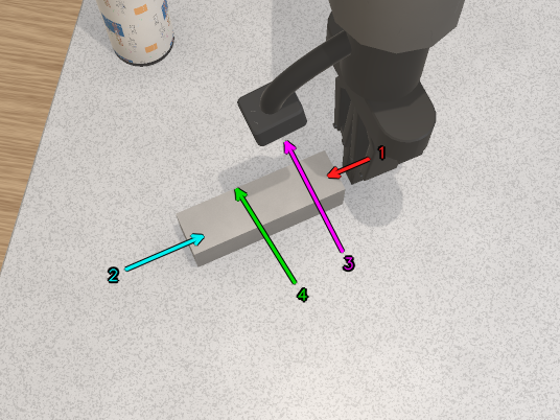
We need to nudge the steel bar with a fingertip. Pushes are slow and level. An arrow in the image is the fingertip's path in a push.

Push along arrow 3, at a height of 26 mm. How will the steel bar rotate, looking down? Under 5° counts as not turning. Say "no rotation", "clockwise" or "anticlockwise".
anticlockwise
